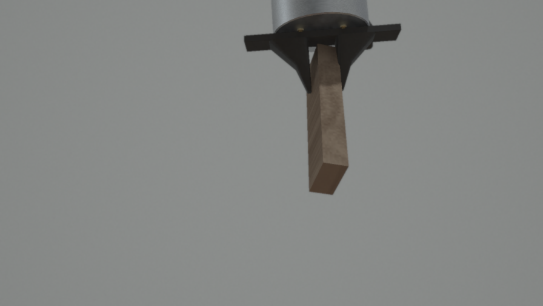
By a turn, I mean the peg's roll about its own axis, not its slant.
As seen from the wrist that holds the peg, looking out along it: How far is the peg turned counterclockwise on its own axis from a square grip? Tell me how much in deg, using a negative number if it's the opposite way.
16
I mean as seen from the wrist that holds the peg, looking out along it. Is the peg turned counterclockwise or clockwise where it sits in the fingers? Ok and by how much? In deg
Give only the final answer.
Counterclockwise, 16°
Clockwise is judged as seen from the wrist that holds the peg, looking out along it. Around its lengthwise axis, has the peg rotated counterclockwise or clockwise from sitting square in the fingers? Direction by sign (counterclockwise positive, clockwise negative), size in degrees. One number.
16
